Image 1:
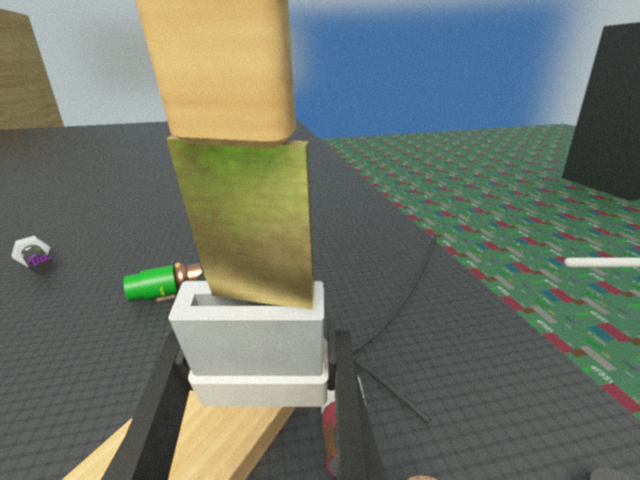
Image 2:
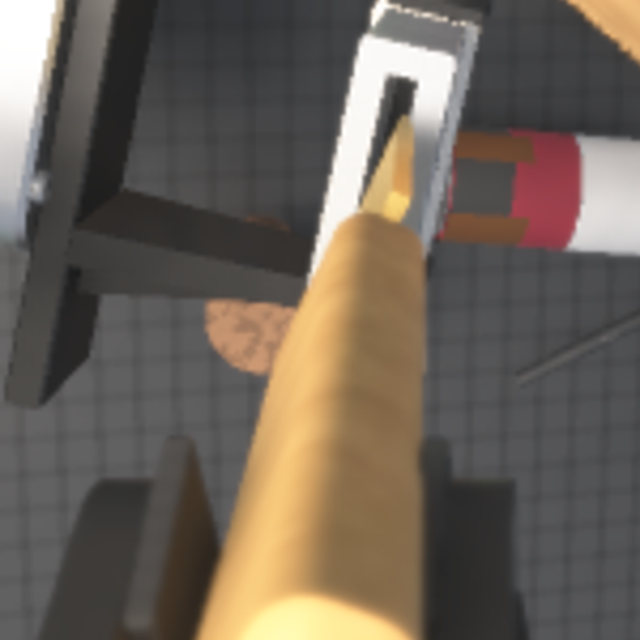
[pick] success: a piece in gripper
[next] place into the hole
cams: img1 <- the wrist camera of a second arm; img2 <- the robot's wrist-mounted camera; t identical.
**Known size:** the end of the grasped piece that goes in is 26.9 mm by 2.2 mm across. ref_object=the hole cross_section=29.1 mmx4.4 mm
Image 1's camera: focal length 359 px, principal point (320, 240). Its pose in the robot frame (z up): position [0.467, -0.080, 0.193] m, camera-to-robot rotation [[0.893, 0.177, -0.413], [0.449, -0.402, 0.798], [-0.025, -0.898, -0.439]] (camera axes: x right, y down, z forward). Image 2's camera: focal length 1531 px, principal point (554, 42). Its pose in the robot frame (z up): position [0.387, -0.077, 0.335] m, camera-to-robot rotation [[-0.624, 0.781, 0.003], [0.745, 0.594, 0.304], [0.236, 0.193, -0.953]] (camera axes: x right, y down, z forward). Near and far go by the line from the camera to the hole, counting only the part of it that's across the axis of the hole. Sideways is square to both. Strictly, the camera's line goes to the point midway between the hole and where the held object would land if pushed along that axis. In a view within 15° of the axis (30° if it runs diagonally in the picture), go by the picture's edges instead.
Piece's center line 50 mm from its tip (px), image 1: (227, 89)
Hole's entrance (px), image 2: (379, 181)
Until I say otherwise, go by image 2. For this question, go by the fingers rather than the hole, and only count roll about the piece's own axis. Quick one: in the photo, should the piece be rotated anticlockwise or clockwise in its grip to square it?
It should be rotated anticlockwise in its grip.
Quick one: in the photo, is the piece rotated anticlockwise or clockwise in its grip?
It's rotated clockwise in its grip.
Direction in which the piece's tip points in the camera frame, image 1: [0.02, 0.82, 0.58]
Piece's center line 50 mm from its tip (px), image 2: (345, 336)
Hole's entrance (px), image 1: (249, 299)
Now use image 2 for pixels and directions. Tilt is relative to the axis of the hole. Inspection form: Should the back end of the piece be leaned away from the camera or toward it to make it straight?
The back end should be leaned 2° away from the camera.
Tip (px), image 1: (262, 301)
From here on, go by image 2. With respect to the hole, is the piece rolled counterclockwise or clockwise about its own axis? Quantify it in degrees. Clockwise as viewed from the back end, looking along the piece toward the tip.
Clockwise, 12°
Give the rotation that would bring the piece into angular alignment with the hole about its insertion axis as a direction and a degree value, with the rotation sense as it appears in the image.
anticlockwise 12 deg
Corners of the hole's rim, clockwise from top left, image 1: (194, 293), (307, 293), (306, 306), (189, 306)
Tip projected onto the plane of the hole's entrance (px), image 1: (262, 303)
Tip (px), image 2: (365, 204)
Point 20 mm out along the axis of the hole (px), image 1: (238, 239)
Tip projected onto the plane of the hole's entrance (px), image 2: (366, 203)
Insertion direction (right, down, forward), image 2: [0.00, -0.17, 0.99]
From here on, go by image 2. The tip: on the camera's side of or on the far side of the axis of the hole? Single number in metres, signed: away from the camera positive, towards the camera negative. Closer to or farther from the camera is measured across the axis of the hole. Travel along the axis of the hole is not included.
0.004
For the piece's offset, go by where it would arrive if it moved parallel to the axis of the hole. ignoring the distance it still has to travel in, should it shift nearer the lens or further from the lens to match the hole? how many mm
nearer the lens, 4 mm
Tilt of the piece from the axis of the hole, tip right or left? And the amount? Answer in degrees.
Left, 4°
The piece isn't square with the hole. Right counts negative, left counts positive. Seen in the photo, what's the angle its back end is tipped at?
-4°
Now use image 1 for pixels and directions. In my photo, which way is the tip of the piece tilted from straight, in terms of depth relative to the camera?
Toward the camera
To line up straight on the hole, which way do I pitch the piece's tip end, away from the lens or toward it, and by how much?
Away from the lens, 5°
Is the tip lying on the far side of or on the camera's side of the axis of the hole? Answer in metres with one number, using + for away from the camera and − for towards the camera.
-0.002
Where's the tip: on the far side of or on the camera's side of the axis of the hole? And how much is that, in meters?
Camera's side, 0.002 m
